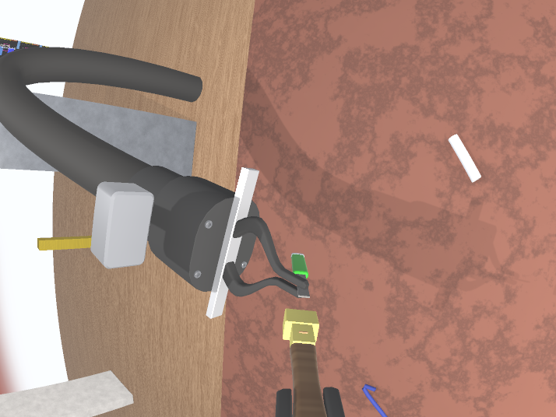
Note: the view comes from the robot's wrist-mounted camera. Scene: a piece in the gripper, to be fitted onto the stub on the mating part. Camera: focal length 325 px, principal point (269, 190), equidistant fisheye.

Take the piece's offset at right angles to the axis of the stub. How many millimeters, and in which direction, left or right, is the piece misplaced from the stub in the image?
3.5 mm, left
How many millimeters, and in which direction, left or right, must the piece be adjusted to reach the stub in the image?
3.5 mm, right
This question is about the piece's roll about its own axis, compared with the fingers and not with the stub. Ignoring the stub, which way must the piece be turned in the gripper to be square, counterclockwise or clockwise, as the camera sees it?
It must be turned counterclockwise in the gripper.
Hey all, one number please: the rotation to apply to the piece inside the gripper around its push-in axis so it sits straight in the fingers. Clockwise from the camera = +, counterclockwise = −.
-8°
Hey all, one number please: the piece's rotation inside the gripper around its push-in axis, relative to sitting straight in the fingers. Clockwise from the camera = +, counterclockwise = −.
8°
